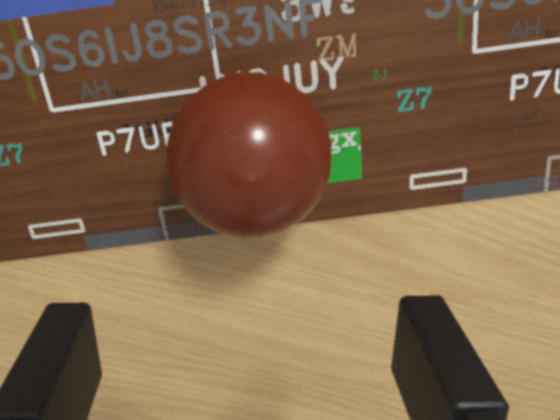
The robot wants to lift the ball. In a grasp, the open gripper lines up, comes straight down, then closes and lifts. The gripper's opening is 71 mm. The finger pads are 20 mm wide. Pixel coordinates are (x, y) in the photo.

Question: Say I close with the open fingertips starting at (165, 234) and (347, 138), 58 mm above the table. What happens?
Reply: It slips out of the fingers as they lift.
